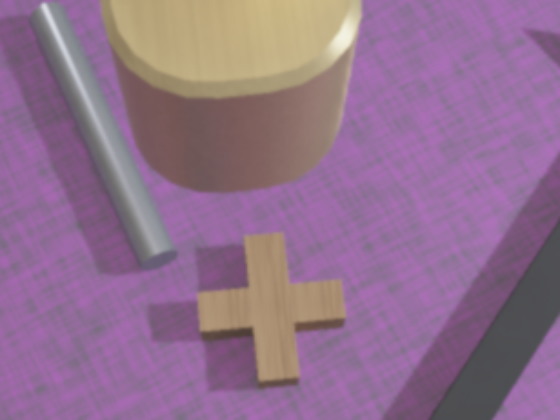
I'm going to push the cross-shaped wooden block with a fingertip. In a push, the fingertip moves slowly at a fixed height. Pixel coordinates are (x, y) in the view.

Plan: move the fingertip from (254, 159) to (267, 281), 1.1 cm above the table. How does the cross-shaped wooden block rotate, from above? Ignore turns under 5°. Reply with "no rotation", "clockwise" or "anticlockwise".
no rotation
